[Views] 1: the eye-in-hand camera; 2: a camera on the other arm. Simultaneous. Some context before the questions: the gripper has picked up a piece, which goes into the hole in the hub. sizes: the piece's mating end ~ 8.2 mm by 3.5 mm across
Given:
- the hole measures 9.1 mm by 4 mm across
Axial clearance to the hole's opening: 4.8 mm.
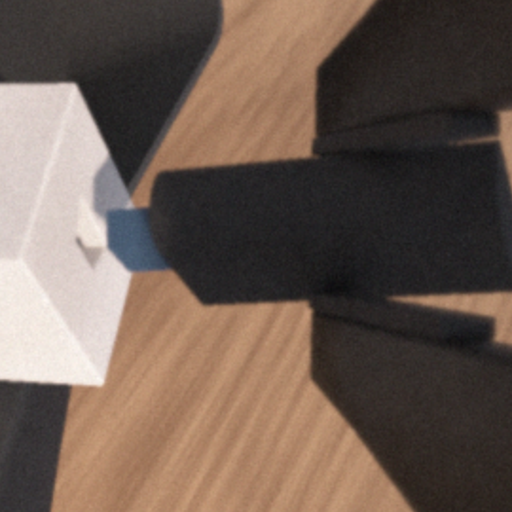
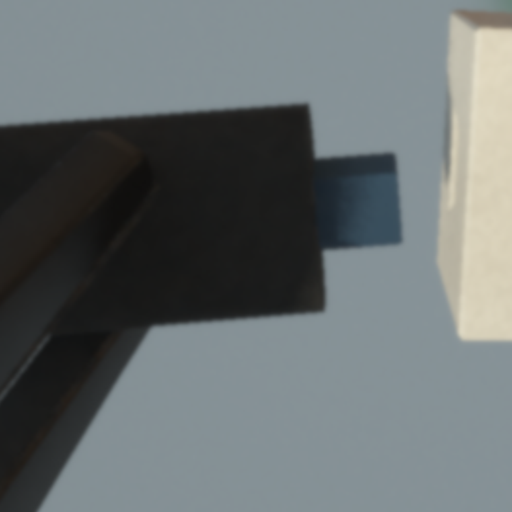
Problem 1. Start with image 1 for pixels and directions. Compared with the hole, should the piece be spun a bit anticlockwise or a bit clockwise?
clockwise

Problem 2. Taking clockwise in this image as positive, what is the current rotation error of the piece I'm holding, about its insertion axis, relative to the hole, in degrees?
-5°

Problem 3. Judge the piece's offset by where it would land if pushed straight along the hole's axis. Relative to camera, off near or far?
Near

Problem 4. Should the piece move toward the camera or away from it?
away

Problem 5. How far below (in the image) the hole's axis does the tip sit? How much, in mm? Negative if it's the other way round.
0.5

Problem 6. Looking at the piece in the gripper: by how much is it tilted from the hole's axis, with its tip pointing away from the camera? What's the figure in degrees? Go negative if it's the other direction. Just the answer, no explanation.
5

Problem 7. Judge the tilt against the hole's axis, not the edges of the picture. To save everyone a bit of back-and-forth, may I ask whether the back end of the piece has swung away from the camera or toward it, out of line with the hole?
Toward

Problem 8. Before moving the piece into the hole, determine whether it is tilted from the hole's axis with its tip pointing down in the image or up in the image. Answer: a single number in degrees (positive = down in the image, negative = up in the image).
5
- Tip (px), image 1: (120, 245)
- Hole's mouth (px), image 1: (90, 239)
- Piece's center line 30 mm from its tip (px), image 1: (416, 225)
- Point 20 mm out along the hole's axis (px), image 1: (275, 244)
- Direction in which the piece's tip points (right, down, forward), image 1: [-0.94, 0.06, 0.35]
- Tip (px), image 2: (399, 201)
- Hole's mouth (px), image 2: (454, 163)
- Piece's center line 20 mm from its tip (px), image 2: (166, 219)
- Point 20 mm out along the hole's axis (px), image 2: (225, 155)
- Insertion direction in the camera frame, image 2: [0.99, 0.03, 0.11]
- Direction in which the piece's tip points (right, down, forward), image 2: [1.00, -0.08, 0.06]
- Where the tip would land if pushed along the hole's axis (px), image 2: (455, 202)
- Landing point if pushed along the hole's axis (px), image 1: (75, 244)

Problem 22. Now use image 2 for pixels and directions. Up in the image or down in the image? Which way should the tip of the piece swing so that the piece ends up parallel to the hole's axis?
Down

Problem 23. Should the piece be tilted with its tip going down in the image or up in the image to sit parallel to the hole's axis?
Down
